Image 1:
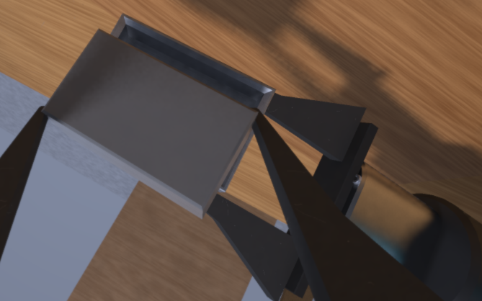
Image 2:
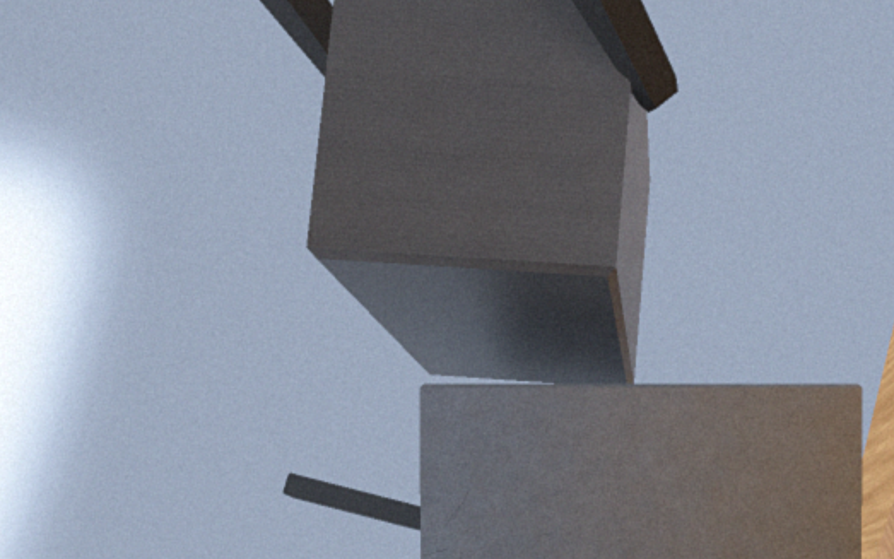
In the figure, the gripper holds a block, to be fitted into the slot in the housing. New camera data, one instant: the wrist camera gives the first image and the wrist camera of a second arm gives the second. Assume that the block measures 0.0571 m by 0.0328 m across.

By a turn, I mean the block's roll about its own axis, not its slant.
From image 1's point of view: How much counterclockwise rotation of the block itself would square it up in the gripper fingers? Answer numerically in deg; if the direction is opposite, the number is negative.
+31
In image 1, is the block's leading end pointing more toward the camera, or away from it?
away
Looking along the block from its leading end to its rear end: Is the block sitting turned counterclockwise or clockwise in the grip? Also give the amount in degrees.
counterclockwise, 31°
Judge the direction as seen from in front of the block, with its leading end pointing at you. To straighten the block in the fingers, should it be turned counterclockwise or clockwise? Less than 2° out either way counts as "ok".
clockwise
